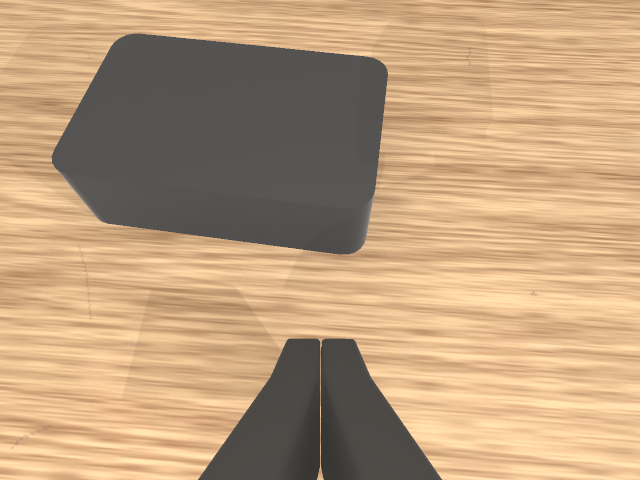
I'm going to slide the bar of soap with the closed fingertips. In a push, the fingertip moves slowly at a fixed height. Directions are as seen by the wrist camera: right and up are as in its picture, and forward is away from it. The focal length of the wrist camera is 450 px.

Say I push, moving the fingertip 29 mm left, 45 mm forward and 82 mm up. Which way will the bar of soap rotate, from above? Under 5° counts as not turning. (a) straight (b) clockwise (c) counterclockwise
c
